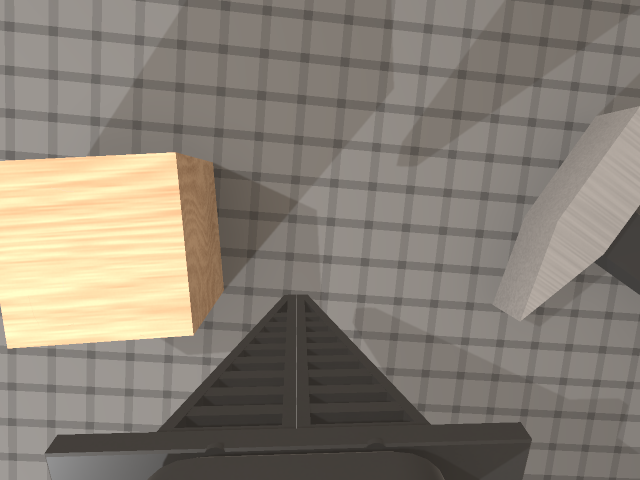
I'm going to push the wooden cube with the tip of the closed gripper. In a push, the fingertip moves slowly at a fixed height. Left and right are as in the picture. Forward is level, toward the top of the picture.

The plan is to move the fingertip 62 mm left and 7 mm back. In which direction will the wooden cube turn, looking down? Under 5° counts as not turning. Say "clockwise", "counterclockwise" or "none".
clockwise

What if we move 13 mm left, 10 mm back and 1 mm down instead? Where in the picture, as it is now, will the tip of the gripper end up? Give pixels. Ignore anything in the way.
[265, 327]

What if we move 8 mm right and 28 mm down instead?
[313, 287]

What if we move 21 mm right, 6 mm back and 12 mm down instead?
[343, 308]
